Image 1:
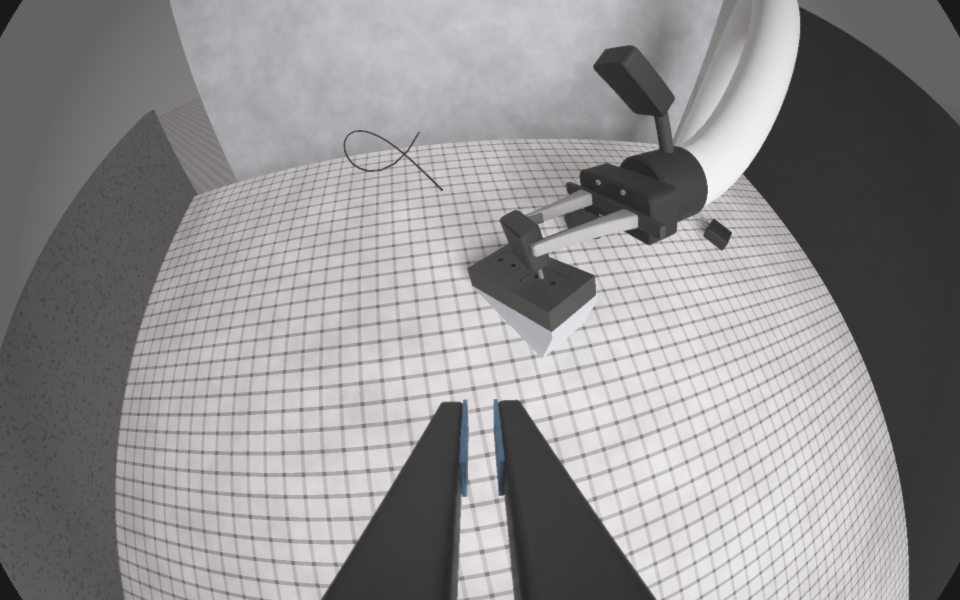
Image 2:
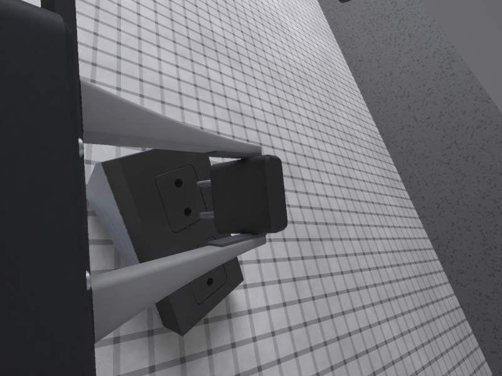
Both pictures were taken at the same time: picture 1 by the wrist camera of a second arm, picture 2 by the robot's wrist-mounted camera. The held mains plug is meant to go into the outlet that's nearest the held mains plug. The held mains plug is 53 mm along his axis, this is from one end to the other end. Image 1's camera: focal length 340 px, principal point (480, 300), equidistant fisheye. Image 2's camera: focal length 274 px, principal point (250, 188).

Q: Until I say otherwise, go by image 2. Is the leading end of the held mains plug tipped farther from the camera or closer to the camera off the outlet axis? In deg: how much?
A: closer, 10°
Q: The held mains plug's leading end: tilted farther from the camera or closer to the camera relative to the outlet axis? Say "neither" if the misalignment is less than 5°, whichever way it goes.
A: closer
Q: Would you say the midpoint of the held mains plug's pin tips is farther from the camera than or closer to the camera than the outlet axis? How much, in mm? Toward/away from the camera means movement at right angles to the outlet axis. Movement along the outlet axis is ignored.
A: farther, 5.7 mm
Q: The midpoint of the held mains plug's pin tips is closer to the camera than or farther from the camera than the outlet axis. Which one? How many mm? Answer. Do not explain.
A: farther, 5.7 mm
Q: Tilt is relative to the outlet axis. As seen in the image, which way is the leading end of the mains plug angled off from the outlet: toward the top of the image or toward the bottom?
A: bottom
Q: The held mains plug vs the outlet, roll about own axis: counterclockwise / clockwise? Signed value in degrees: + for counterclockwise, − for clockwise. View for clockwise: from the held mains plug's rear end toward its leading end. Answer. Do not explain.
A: -17
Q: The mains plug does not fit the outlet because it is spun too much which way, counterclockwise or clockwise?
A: clockwise
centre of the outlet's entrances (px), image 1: (544, 279)
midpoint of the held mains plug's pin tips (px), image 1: (536, 272)
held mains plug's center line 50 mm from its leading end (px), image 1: (519, 225)
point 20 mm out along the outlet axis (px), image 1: (541, 260)
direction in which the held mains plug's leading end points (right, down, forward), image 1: [0.36, 0.67, 0.64]
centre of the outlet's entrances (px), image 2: (183, 197)
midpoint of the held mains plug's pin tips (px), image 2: (199, 200)
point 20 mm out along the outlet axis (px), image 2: (204, 197)
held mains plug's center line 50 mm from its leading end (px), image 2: (272, 193)
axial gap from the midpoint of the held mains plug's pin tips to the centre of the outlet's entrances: 8.9 mm
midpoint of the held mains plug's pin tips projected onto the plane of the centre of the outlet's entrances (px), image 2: (190, 200)
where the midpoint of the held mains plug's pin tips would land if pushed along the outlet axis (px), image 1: (537, 280)
